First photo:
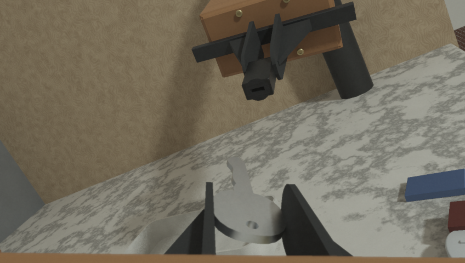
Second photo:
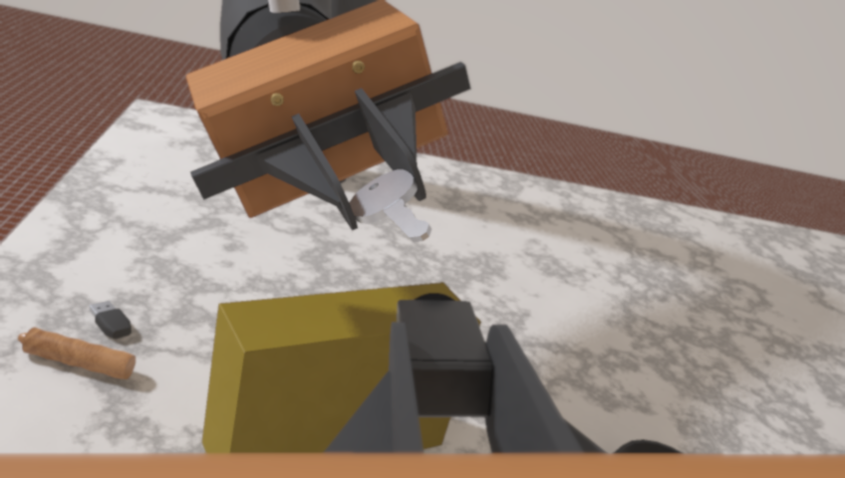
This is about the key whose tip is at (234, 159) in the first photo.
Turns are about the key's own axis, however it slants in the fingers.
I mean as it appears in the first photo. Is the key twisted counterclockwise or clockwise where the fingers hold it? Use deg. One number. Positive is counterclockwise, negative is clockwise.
-10
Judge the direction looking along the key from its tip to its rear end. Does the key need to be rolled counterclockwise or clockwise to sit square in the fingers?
Clockwise
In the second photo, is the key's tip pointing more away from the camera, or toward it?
Toward
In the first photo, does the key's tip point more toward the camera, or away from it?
Away
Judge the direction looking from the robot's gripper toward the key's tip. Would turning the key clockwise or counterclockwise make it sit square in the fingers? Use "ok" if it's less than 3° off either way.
Counterclockwise
